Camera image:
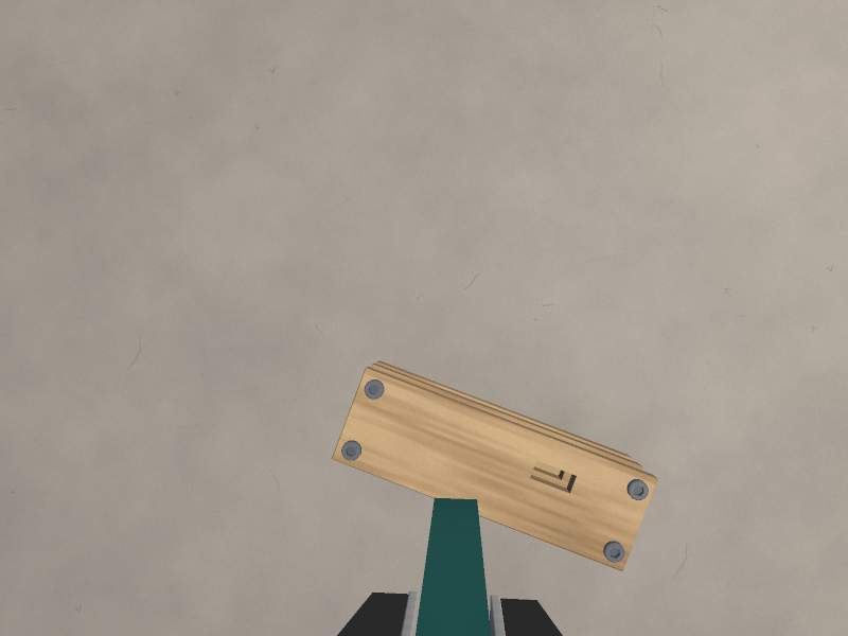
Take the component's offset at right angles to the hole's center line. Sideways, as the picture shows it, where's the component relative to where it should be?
Too far left

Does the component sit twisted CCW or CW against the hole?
It sits twisted 19° CCW.

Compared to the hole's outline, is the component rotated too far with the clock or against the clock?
against

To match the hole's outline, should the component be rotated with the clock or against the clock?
with
